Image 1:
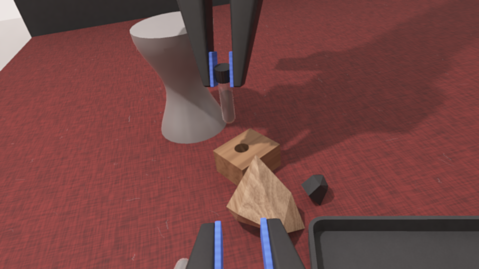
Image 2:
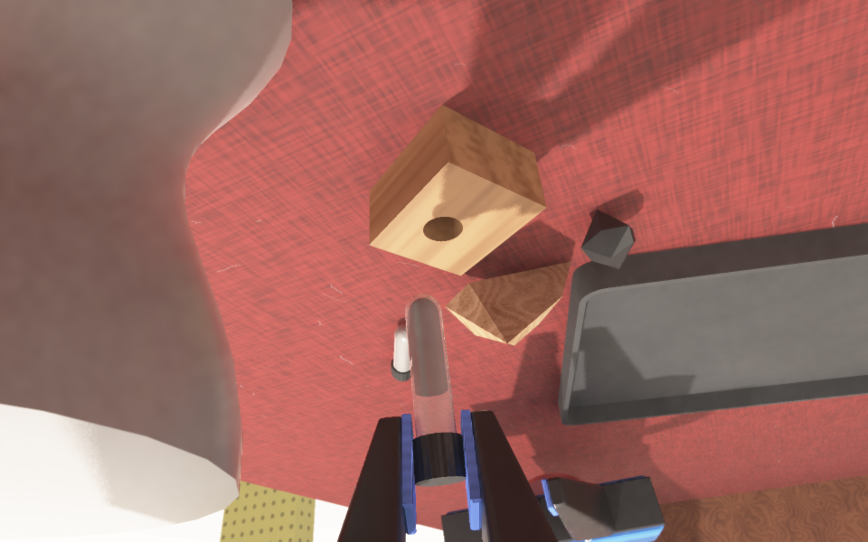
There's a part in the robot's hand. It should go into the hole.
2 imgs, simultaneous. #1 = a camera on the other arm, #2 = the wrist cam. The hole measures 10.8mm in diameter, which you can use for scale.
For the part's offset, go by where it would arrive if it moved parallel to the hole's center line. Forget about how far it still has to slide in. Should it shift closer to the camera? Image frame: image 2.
No
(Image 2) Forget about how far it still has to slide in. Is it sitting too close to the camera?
Yes
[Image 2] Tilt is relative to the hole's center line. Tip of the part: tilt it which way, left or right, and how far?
2.4° to the right
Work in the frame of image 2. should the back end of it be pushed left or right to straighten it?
left
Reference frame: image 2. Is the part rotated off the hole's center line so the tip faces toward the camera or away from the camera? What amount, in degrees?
toward, 3.8 degrees
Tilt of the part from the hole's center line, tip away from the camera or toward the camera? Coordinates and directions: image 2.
toward
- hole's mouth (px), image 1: (241, 147)
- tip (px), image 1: (229, 122)
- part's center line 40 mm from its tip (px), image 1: (223, 71)
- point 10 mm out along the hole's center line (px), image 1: (240, 136)
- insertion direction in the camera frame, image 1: [0.11, 0.81, 0.58]
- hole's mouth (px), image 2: (443, 229)
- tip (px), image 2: (421, 296)
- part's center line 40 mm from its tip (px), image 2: (439, 467)
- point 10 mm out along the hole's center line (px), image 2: (445, 260)
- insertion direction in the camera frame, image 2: [-0.06, -0.83, 0.55]
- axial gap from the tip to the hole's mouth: 21 mm
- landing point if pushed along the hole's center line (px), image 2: (417, 227)
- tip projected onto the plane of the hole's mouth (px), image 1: (233, 146)
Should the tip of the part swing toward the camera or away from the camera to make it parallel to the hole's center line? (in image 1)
toward
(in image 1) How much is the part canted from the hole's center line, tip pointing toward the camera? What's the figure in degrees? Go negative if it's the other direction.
-4.3
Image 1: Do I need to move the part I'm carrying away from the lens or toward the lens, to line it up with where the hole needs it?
I need to move it toward the lens.
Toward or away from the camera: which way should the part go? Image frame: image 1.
Toward the camera
